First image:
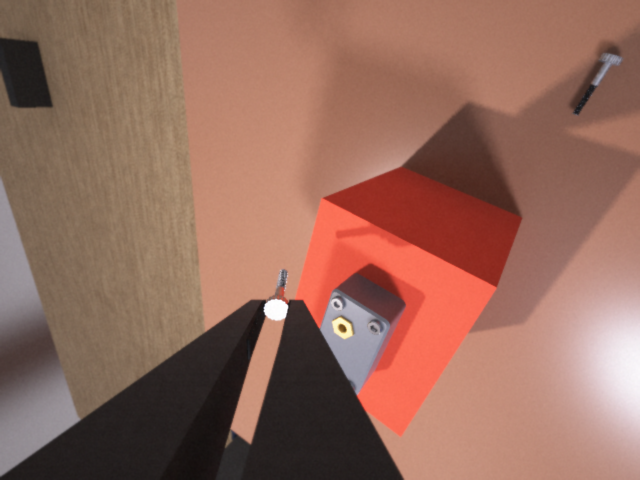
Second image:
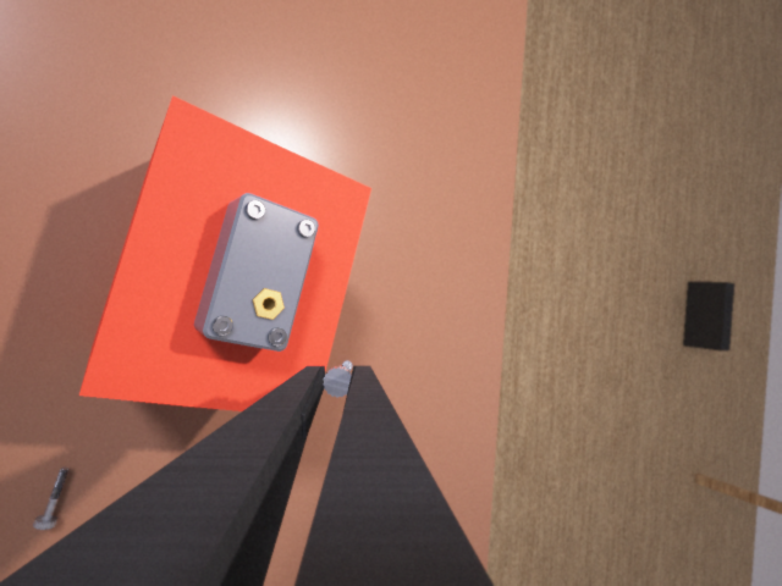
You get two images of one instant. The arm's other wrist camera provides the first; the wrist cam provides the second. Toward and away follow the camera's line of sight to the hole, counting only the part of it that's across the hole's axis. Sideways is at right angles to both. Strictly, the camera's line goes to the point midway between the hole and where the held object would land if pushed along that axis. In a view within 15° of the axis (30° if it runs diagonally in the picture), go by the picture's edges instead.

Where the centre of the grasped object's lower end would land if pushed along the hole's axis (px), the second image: (338, 362)
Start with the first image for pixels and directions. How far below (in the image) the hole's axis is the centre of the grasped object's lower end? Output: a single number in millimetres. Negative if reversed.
-37.2
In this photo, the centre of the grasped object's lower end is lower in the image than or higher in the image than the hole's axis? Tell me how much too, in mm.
Higher, 37.2 mm
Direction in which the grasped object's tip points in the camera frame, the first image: [0.00, -0.41, 0.91]
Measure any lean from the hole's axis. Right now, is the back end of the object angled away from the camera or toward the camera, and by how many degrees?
Toward the camera, 22 degrees
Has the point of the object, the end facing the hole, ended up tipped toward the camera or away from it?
Away from it
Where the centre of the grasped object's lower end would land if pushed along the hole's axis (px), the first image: (293, 266)
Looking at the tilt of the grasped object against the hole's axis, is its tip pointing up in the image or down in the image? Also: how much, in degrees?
Up, 26°
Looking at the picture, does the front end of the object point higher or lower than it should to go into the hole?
higher
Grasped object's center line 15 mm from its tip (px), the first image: (280, 290)
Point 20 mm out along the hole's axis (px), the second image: (288, 308)
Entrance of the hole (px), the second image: (269, 304)
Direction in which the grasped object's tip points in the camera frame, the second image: [0.00, -0.01, 1.00]
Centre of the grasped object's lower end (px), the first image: (283, 272)
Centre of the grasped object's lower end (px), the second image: (347, 365)
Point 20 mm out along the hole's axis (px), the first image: (318, 352)
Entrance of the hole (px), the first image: (342, 328)
